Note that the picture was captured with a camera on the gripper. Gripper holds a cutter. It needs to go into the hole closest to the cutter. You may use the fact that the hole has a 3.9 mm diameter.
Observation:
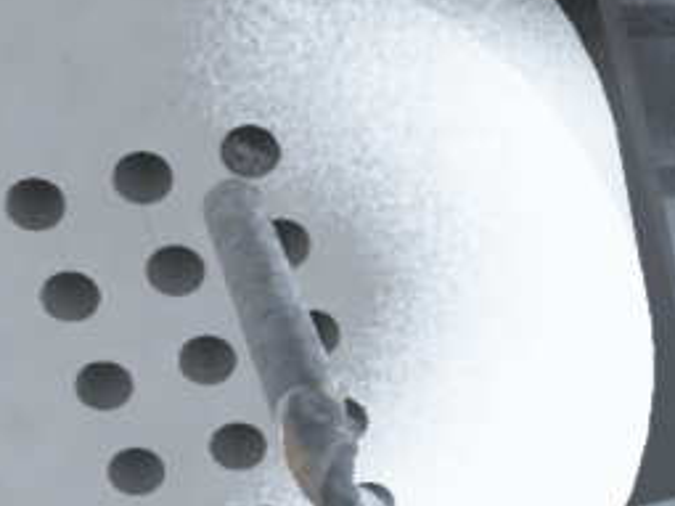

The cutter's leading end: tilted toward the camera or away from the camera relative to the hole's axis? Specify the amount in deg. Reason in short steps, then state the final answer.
Leading end at (231, 203)
30 mm back along its center line: (316, 431)
If it were straight, that would be at (193, 495)
The difference has a component of 66.1 px toward the camera
At about 17.01 px/mm, that's 66.1 / 17.01 = 3.9 mm
Its tail end leans asin(3.9 / 30) = 7° that way, so its leading end points away from the camera
=> Away, 7°

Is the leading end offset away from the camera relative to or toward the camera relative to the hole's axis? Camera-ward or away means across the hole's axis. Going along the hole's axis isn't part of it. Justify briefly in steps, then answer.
Leading end at (231, 203), hole at (250, 151)
Gap along the axis ≈ 10.6 mm
Pushed straight in, it lands at (242, 125)
Its miss has a component of 25.1 px toward the camera
Scale that way ≈ 13.7 px/mm
Offset = 25.1 / 13.7 = 1.8 mm
=> Toward

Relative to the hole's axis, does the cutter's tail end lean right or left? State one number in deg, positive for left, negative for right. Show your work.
Leading end at (231, 203)
30 mm back along its center line: (316, 431)
If it were straight, that would be at (193, 495)
The difference has a component of 113.5 px right
At about 20.35 px/mm, that's 113.5 / 20.35 = 5.6 mm
Its tail end leans asin(5.6 / 30) = 11° that way, so its leading end points left
=> -11
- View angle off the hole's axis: 28°
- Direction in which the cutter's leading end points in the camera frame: [-0.30, -0.28, 0.91]
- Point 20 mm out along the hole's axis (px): (230, 312)
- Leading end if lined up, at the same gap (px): (240, 231)
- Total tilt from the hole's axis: 13°
